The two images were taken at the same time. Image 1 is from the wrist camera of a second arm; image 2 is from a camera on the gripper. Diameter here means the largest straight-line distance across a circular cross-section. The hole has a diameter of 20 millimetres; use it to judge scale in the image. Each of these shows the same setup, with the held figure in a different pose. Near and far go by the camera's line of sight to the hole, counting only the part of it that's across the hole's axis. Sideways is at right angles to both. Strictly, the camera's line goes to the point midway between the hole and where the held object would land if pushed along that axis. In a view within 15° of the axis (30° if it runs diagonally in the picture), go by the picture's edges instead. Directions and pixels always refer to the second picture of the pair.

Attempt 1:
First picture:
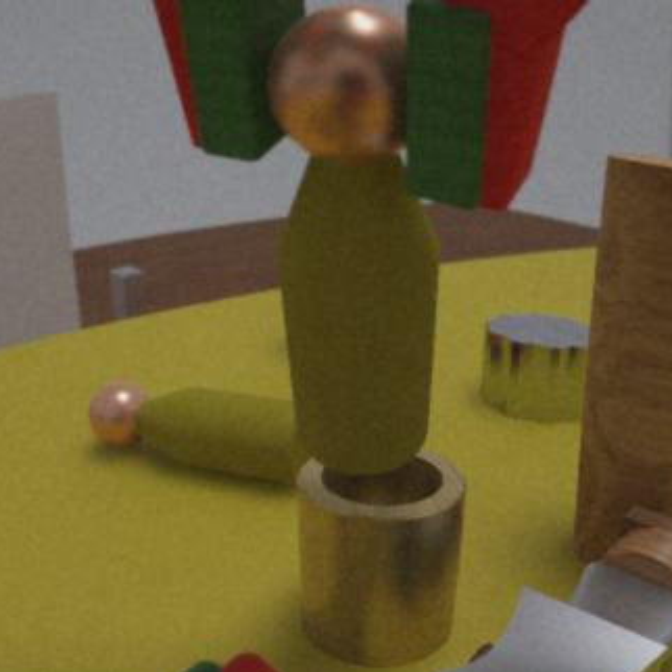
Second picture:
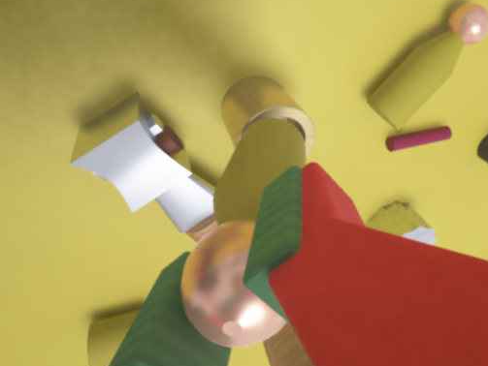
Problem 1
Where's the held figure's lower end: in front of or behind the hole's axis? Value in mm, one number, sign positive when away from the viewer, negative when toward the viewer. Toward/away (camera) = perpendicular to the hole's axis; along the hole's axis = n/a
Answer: -8.2
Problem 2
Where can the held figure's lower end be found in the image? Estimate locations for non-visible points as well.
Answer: (272, 148)
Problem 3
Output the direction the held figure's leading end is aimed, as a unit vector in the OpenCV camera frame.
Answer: [-0.02, -0.34, 0.94]

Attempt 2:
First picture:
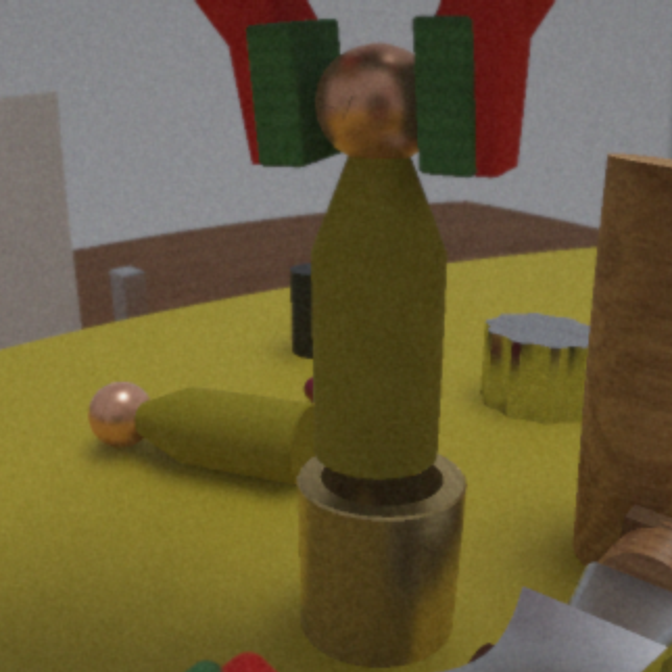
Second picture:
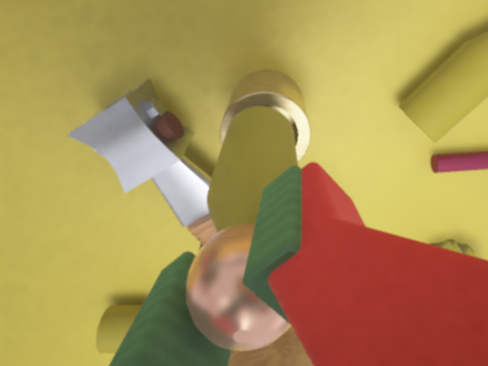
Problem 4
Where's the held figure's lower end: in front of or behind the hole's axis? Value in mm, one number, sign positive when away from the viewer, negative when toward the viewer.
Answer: -1.6
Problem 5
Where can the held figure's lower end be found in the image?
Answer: (260, 137)
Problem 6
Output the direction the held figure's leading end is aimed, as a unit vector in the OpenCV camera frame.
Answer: [-0.09, -0.42, 0.91]

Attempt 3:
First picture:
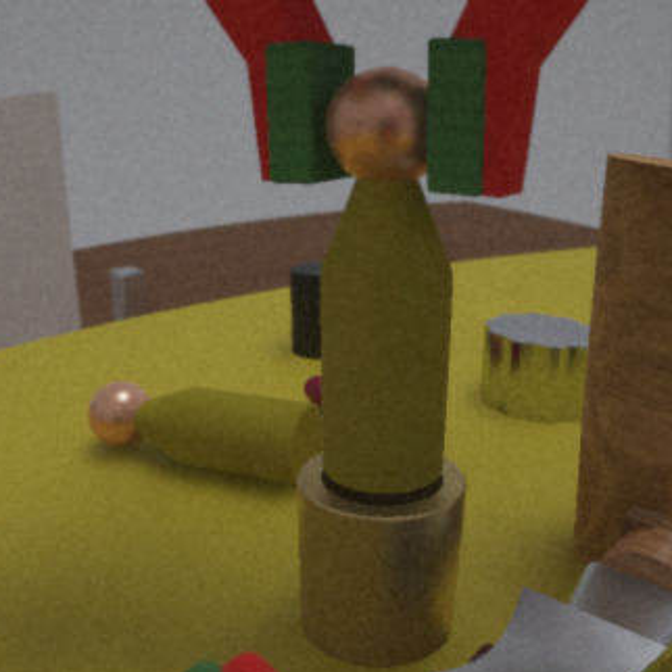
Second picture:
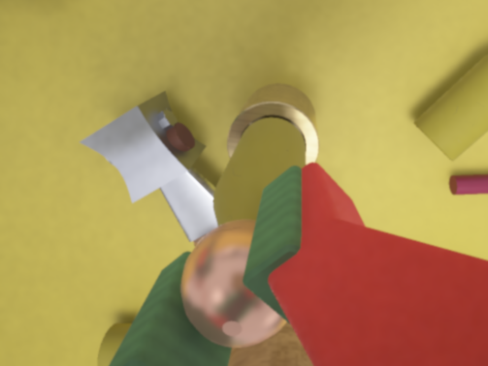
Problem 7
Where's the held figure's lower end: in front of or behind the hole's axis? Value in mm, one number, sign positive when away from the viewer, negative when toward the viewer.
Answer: 0.0
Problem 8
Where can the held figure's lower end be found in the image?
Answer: (272, 148)
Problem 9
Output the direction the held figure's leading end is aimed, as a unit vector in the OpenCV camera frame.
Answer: [-0.02, -0.34, 0.94]

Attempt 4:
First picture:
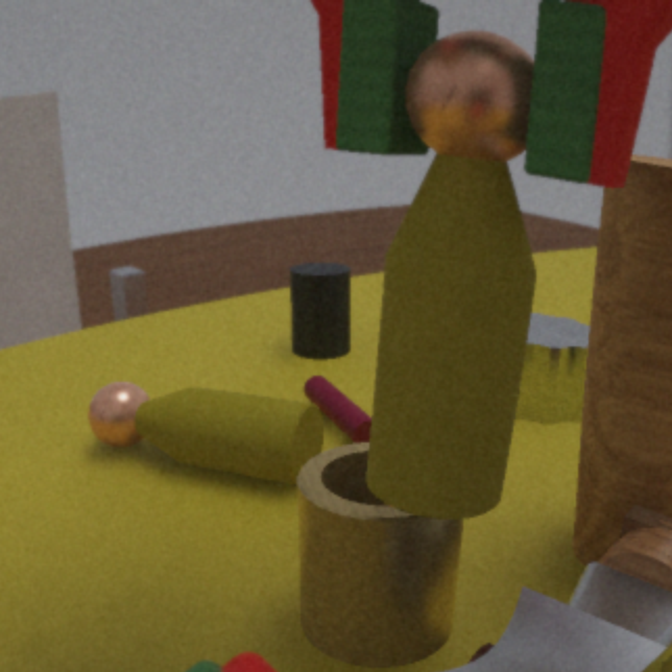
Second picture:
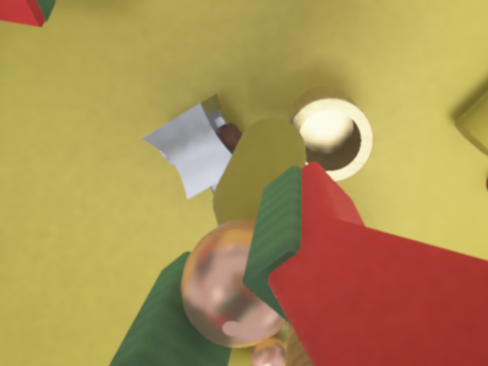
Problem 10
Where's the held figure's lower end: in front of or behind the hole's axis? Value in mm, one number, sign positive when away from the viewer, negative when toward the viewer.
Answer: +0.3
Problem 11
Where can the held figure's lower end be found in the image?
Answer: (272, 148)
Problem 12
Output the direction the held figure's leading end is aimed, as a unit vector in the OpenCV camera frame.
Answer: [-0.02, -0.34, 0.94]

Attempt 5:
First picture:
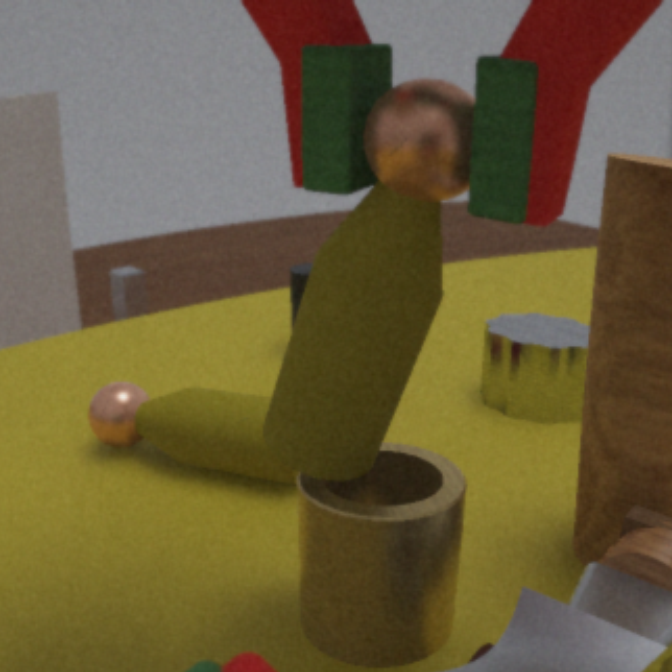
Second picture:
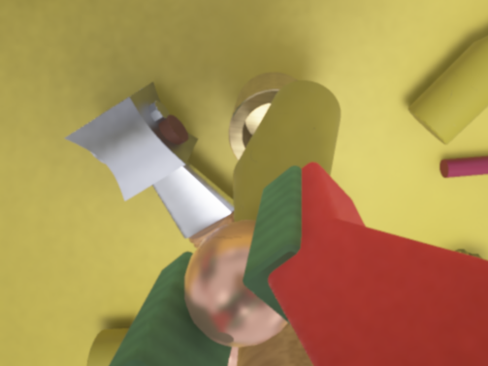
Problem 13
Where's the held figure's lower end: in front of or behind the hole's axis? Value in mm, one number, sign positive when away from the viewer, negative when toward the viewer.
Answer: -6.2
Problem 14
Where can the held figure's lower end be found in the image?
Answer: (306, 112)
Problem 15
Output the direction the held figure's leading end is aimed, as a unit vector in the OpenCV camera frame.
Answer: [0.16, -0.54, 0.83]
